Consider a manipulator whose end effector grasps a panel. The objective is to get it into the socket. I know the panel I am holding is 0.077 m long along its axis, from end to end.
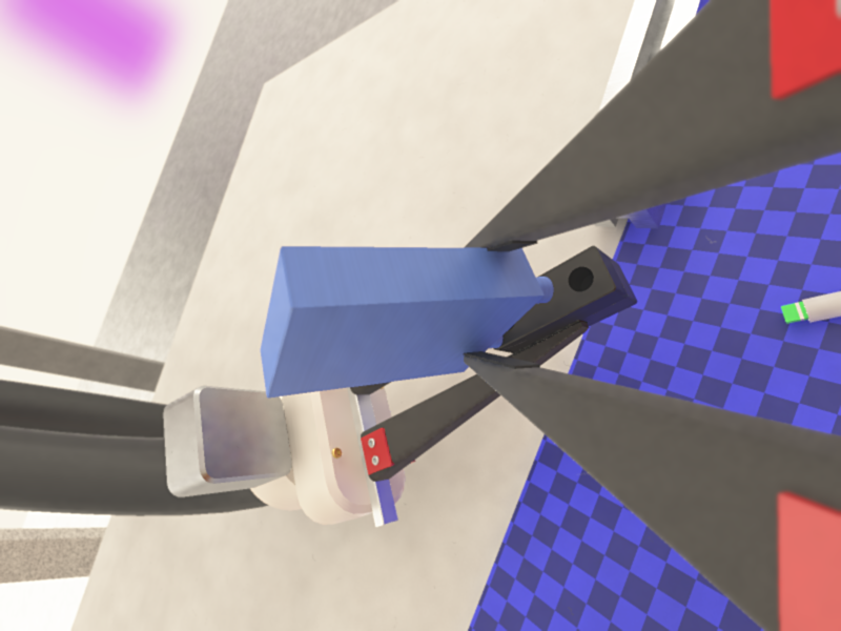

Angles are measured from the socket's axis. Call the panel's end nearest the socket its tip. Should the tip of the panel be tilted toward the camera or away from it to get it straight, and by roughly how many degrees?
Away from the camera, 19°

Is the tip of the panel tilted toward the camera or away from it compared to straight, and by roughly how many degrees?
Toward the camera, 19°

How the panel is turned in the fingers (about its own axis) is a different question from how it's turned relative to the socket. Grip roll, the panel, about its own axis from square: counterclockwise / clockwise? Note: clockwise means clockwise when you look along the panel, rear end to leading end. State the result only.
counterclockwise

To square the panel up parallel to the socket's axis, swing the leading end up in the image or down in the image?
down

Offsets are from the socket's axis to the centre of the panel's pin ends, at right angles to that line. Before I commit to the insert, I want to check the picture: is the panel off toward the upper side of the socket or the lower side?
It's off toward the lower side in the picture.

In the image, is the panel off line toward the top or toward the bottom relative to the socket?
Toward the bottom

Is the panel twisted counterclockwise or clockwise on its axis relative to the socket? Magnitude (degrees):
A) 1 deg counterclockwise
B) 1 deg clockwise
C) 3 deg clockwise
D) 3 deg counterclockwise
D

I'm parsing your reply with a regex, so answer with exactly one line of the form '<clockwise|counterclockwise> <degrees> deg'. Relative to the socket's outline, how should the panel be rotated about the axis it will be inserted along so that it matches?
clockwise 3 deg

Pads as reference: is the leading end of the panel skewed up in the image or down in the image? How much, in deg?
up, 1 deg
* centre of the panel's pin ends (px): (519, 314)
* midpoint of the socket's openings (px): (541, 300)
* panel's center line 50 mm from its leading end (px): (374, 325)
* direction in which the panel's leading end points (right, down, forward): [0.89, -0.06, 0.45]
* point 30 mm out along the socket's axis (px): (495, 282)
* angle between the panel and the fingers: 78 deg
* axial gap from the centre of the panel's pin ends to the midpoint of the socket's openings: 9.8 mm
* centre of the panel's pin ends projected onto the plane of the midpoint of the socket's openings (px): (533, 319)
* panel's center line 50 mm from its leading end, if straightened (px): (421, 283)
